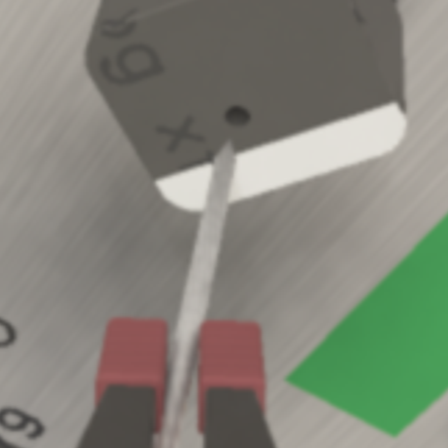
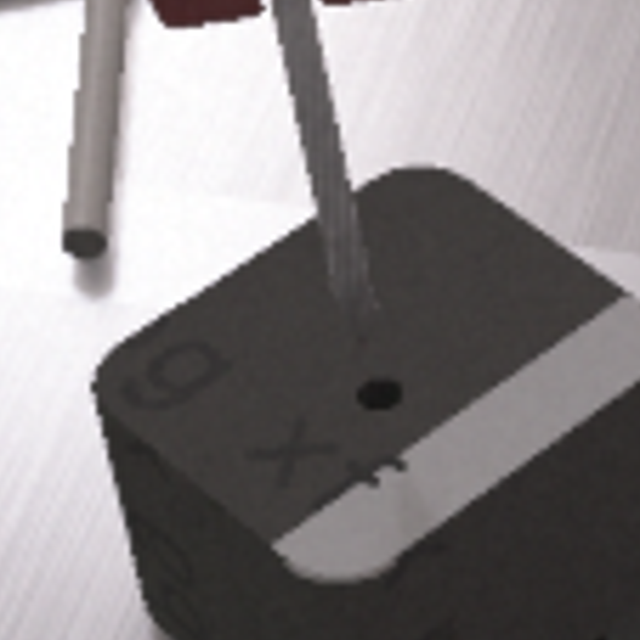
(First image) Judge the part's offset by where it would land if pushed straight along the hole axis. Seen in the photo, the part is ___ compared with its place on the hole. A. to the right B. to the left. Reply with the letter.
B

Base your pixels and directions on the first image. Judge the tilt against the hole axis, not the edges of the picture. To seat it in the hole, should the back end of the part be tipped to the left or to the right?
right

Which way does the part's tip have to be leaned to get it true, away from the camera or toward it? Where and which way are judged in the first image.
Away

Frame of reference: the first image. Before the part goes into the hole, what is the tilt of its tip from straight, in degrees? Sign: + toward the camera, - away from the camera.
+2°

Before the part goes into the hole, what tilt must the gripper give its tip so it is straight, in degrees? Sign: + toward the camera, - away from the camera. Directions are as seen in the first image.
-2°
